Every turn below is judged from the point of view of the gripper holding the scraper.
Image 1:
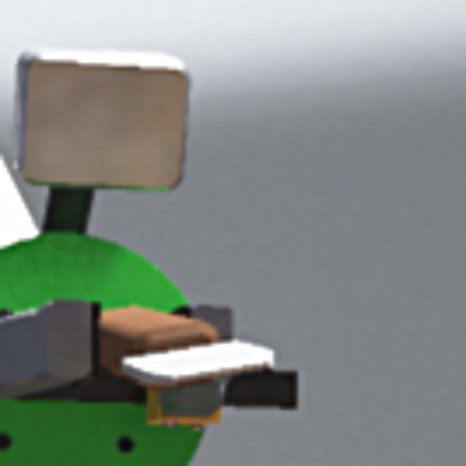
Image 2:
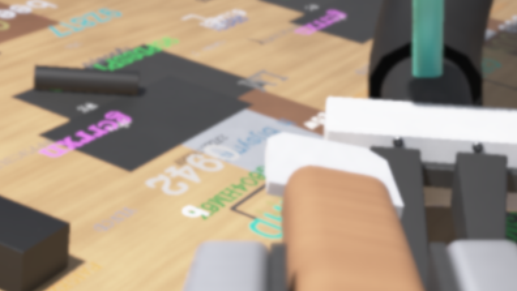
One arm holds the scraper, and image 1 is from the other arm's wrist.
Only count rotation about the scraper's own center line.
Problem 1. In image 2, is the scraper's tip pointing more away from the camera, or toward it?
Away

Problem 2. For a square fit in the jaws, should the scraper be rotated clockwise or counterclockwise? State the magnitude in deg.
11° counterclockwise
